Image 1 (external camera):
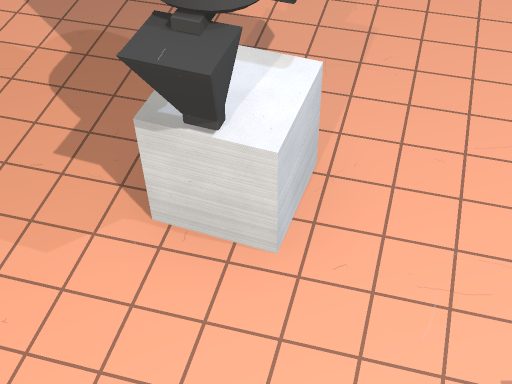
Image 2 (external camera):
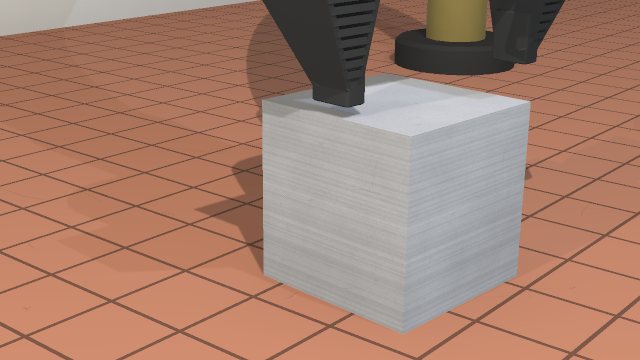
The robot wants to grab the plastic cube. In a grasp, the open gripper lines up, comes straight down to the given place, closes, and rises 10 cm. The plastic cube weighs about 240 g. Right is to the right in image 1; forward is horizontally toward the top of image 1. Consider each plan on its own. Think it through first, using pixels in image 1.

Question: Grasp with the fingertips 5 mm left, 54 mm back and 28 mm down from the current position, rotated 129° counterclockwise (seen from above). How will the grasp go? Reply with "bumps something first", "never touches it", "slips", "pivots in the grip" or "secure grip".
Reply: Open fingertips: (131, 207) and (333, 155)
Their height above the table: 41 mm
Way in: clear.
The fingers overlap it by 24 mm from their tips.
They meet a corner or a slope.
That's too steep for friction to hold.
Answer: slips

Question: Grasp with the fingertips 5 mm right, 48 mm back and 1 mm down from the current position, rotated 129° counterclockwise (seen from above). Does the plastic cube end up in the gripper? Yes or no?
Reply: Open fingertips: (148, 149) and (360, 98)
Their height above the table: 67 mm
Way in: clear.
Between the pads: nothing. They close 3 mm short of it.
Answer: No

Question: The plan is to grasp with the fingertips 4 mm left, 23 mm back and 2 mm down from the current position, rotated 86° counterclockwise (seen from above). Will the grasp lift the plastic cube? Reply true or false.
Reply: Open fingertips: (147, 63) and (338, 114)
Their height above the table: 67 mm
Way in: clear.
Between the pads: nothing. They close 2 mm short of it.
Answer: false

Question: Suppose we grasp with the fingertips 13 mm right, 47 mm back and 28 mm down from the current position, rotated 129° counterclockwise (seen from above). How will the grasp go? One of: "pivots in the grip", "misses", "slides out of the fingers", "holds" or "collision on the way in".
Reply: Open fingertips: (176, 194) and (372, 143)
Their height above the table: 41 mm
Way in: clear.
The fingers overlap it by 23 mm from their tips.
They meet a corner or a slope.
That's too steep for friction to hold.
Answer: slides out of the fingers

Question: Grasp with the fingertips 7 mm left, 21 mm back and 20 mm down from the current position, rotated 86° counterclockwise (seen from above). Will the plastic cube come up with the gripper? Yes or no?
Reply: Open fingertips: (146, 91) and (328, 142)
Their height above the table: 49 mm
Way in: clear.
The fingers overlap it by 16 mm from their tips.
Width at the pads: 65 mm
Once gripped, the pads press on it head-on.
Weight: about 240 g
Center of mass: (235, 143), 0 mm horizontally from the middle of where it's gripped
The pads can hold that.
Answer: Yes
